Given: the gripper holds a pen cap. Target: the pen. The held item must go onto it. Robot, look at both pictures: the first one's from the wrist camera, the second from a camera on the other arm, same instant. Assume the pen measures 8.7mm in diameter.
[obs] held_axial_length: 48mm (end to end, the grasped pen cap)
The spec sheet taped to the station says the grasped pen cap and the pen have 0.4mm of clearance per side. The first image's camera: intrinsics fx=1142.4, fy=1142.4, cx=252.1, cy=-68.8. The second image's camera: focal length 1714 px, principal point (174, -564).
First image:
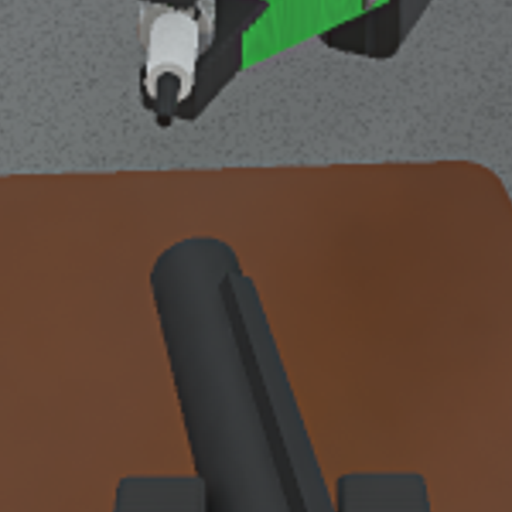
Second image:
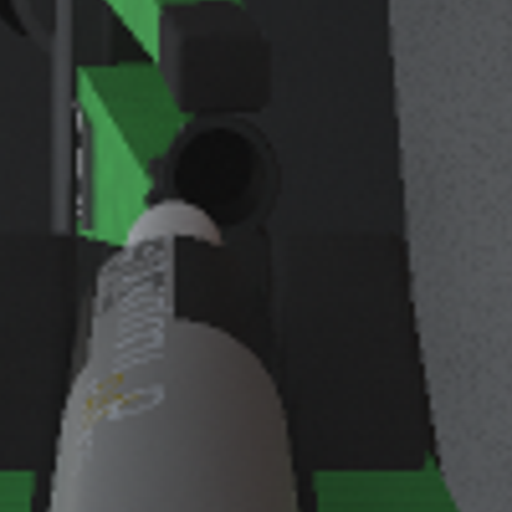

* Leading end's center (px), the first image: (194, 271)
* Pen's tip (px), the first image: (164, 120)
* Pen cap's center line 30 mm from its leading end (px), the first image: (246, 448)
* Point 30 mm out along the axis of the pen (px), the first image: (148, 248)
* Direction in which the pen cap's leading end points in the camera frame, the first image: [-0.24, -0.42, 0.88]
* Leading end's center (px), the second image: (220, 177)
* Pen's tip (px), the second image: (174, 208)
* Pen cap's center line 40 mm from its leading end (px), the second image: (215, 164)
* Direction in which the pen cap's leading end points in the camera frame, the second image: [-0.01, -0.36, -0.93]
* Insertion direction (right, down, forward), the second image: [0.00, -0.13, -0.99]
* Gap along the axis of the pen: 29.3 mm
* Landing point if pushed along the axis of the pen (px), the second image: (229, 280)
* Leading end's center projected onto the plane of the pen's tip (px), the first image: (202, 145)
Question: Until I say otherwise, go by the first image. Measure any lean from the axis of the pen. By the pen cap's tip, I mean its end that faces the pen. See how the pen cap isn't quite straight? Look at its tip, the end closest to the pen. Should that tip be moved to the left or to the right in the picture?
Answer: Right
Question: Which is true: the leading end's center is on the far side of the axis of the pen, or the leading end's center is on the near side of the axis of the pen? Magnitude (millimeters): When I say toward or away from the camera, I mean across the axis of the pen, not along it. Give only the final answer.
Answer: Far side, 4.0 mm
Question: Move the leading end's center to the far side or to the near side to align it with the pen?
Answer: Near side
